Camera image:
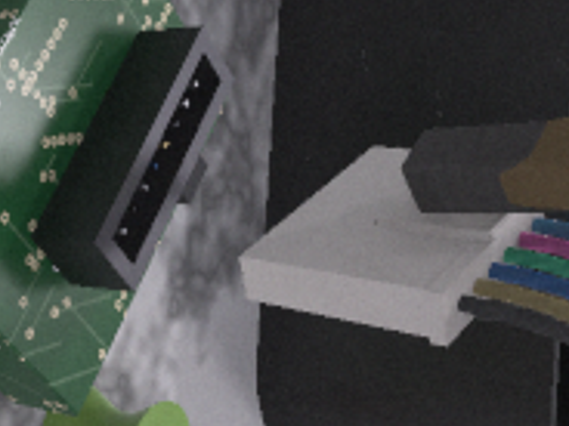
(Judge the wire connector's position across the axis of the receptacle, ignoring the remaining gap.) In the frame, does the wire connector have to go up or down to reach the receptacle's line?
It has to go up in the frame.

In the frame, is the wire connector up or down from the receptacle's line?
It's down from the line in the frame.

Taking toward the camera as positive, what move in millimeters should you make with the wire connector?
7 mm

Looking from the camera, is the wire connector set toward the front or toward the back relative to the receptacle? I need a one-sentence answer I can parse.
It is set toward the back.

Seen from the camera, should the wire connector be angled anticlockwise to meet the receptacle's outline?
Yes

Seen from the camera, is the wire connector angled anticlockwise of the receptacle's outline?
No

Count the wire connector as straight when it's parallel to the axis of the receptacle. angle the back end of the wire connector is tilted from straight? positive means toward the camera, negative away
+3°

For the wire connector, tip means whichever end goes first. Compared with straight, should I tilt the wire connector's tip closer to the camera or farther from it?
Closer to the camera.

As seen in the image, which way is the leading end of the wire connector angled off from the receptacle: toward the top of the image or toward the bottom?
top

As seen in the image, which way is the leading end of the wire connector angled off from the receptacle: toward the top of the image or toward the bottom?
top

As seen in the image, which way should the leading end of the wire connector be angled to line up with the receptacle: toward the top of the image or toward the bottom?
bottom

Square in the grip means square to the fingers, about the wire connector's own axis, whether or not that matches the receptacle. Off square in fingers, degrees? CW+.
+14°
